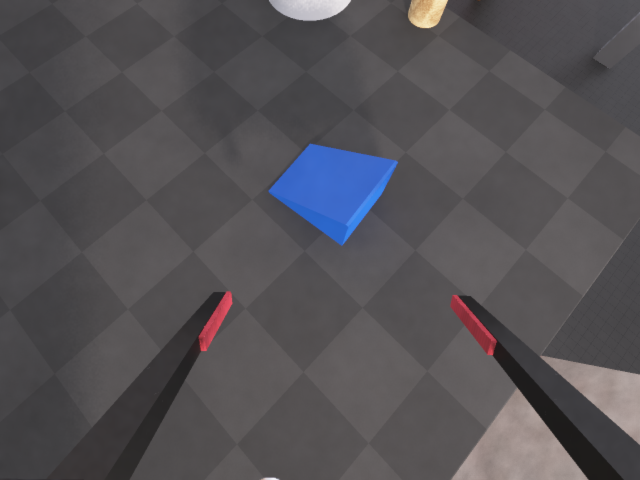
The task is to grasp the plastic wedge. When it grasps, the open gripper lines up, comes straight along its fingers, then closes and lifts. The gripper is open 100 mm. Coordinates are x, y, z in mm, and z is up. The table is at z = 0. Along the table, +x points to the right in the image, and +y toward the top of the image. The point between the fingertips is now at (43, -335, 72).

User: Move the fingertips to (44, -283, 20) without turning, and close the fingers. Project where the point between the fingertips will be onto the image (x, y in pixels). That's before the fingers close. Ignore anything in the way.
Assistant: (336, 224)

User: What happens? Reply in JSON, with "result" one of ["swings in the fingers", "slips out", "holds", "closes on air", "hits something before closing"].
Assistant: {"result": "slips out"}
